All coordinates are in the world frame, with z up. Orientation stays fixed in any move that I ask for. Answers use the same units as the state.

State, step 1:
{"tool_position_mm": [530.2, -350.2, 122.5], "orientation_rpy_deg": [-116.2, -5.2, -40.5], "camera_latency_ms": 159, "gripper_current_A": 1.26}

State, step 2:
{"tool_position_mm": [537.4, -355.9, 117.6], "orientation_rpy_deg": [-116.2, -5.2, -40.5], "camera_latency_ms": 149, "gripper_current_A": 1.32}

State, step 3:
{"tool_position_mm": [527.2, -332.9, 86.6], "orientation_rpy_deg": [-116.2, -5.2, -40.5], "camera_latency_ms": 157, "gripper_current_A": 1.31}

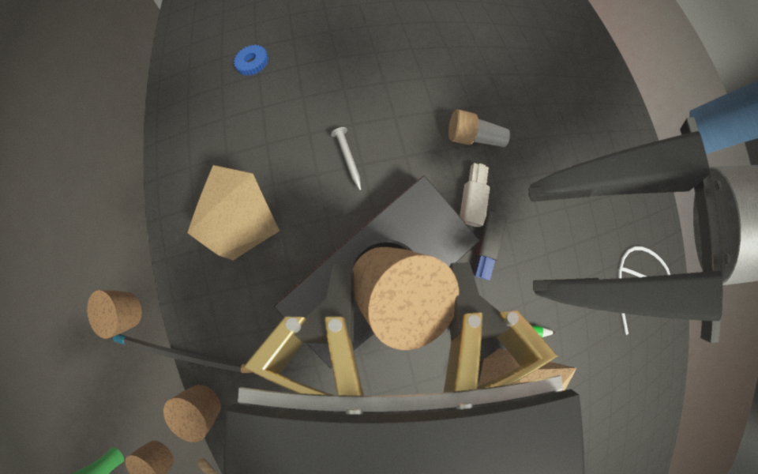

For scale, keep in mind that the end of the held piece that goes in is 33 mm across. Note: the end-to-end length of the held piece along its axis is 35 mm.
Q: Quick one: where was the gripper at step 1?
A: [530.2, -350.2, 122.5]
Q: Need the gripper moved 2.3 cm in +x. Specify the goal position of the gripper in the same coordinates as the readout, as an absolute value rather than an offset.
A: [550.2, -332.9, 86.6]
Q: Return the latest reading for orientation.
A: [-116.2, -5.2, -40.5]
